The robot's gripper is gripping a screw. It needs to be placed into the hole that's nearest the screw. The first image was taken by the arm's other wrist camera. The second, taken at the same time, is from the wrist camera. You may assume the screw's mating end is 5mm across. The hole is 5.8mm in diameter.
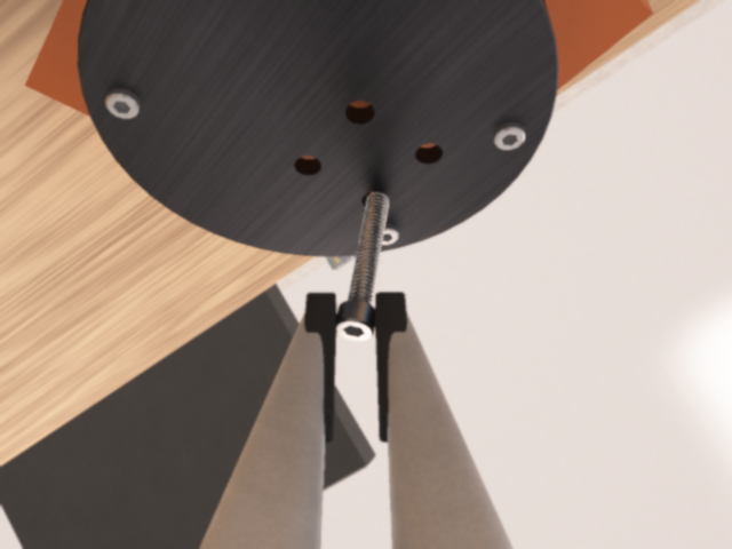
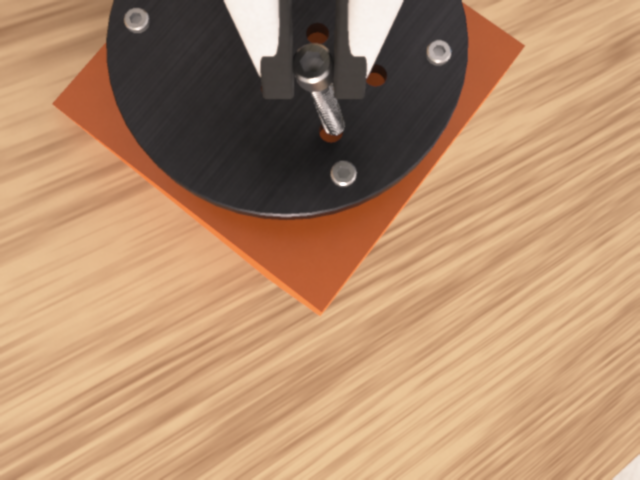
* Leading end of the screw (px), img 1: [378, 199]
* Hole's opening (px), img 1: [374, 200]
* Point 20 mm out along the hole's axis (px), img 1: [376, 273]
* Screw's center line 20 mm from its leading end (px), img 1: [365, 271]
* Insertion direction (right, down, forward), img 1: [0.00, -0.82, 0.58]
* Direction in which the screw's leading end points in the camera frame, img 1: [0.15, -0.81, 0.57]
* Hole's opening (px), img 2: [331, 130]
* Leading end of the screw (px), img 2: [334, 125]
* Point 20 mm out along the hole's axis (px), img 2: [334, 97]
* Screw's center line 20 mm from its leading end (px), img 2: [322, 92]
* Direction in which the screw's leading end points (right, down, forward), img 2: [0.16, 0.15, 0.98]
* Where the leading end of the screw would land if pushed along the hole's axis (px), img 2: [334, 126]
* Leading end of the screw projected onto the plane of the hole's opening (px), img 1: [378, 197]
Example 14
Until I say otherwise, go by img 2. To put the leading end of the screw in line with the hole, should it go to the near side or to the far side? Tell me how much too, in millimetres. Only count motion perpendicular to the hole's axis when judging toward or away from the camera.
1.1 mm to the near side
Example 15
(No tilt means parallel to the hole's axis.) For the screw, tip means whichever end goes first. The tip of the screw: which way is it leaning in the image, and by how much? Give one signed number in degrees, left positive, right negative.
-9.1°
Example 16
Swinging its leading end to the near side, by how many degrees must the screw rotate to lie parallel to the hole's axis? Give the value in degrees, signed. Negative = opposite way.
1.0
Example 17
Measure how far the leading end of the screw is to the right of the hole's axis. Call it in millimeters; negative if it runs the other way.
0.7
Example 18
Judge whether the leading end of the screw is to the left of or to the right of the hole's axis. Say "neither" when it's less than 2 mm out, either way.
neither
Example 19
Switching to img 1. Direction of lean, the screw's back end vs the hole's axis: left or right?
Left
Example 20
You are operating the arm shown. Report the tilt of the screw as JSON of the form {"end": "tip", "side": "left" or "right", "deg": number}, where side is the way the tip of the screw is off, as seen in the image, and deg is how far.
{"end": "tip", "side": "right", "deg": 9.1}
